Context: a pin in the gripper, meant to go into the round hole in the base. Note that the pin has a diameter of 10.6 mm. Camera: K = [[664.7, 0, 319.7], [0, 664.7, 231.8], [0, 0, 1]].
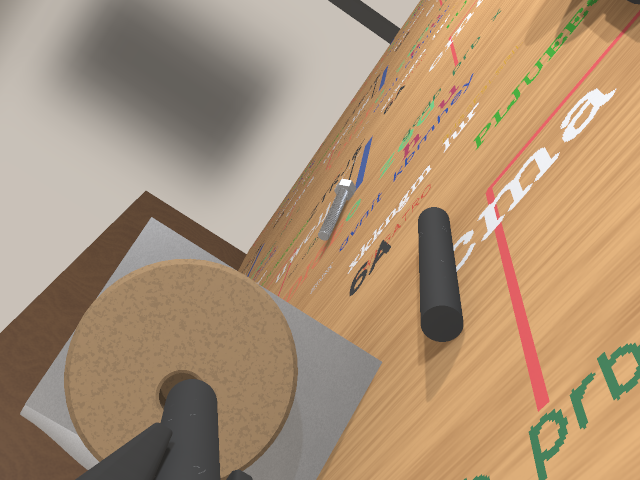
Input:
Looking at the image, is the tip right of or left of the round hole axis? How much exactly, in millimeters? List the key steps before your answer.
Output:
Tip at x=191, y=404, round hole at x=181, y=395
Gap along the axis ≈ 30.3 mm
Pushed straight in, it lands at x=188, y=386
Its miss has a component of 6.8 px right
Scale that way ≈ 4.05 px/mm
Offset = 6.8 / 4.05 = 1.7 mm
So: right, 1.7 mm
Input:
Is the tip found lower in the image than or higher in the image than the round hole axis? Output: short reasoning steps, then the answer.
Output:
Tip at x=191, y=404, round hole at x=181, y=395
Gap along the axis ≈ 30.3 mm
Pushed straight in, it lands at x=188, y=386
Its miss has a component of 9.1 px up in the image
Scale that way ≈ 4.05 px/mm
Offset = 9.1 / 4.05 = 2.2 mm
So: higher
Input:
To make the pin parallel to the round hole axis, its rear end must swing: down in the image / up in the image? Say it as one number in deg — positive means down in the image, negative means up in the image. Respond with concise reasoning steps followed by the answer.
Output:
Tip at x=191, y=404
30 mm back along its center line: x=186, y=455
If it were straight, that would be at x=196, y=431
The difference has a component of 23.6 px down in the image
At about 6.26 px/mm, that's 23.6 / 6.26 = 3.8 mm
Its rear end leans asin(3.8 / 30) = 7° that way, so its tip points up in the image
So: -7
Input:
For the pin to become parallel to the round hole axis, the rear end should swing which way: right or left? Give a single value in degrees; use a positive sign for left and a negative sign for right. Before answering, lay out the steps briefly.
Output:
Tip at x=191, y=404
30 mm back along its center line: x=186, y=455
If it were straight, that would be at x=196, y=431
The difference has a component of 9.3 px left
At about 6.21 px/mm, that's 9.3 / 6.21 = 1.5 mm
Its rear end leans asin(1.5 / 30) = 3° that way, so its tip points right
So: -3
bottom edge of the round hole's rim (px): x=180, y=418
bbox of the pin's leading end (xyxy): [165, 379, 217, 429]
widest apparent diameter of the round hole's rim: 46 px
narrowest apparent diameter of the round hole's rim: 43 px
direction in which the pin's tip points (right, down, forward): [-0.16, -0.02, 0.99]
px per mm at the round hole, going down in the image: 4.1
